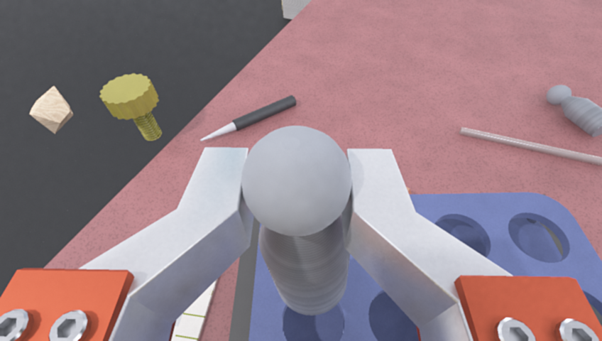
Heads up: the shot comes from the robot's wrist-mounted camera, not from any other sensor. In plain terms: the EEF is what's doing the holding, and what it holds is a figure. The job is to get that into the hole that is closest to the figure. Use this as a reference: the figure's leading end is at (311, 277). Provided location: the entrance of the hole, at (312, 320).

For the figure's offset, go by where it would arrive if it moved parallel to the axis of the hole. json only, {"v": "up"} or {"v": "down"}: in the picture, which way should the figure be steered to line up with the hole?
{"v": "down"}
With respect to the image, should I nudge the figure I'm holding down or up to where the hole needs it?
down
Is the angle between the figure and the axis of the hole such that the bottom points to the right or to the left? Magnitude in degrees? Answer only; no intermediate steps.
2° right
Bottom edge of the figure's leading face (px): (312, 314)
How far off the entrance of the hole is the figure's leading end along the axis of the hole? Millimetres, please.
Unclear from nearly end-on: probably 24 to 39 mm. A look from the side would settle it.
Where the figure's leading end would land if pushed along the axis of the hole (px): (312, 300)
